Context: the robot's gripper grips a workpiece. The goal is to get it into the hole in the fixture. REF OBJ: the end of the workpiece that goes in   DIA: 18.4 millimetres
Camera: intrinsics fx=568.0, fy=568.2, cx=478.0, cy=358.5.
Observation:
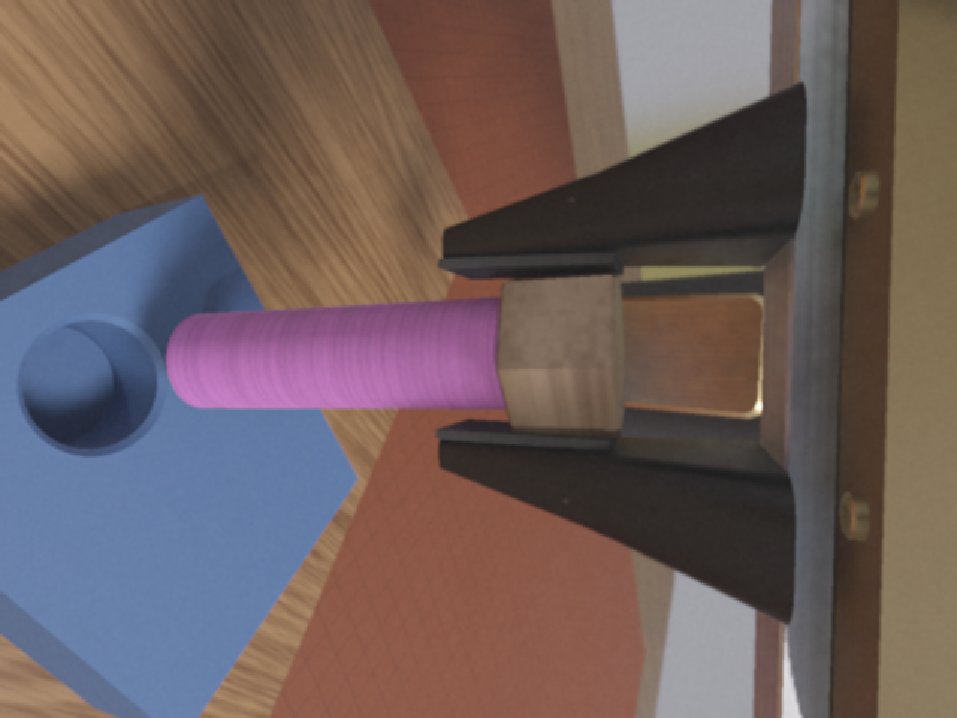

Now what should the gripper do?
Swing the workpiece's tail end 8.9 deg towards the camera, pivoting on its tip. Shift the workpiece 3.8 mm down in the image and 14.1 mm towards the camera. Then slide it straight in.
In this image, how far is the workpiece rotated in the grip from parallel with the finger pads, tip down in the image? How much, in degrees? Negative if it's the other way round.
2.6
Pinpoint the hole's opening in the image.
(100, 384)
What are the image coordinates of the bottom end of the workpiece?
(205, 360)
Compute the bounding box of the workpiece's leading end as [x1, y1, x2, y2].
[166, 313, 237, 407]
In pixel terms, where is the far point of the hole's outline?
(161, 381)
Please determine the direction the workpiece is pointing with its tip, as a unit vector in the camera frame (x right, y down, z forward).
[-0.95, 0.02, 0.30]
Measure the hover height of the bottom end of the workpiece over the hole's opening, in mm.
9.8 mm
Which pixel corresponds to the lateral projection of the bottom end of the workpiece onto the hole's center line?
(134, 383)
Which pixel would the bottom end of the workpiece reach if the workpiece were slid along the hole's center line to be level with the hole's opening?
(172, 362)
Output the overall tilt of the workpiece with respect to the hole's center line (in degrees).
8.9 deg
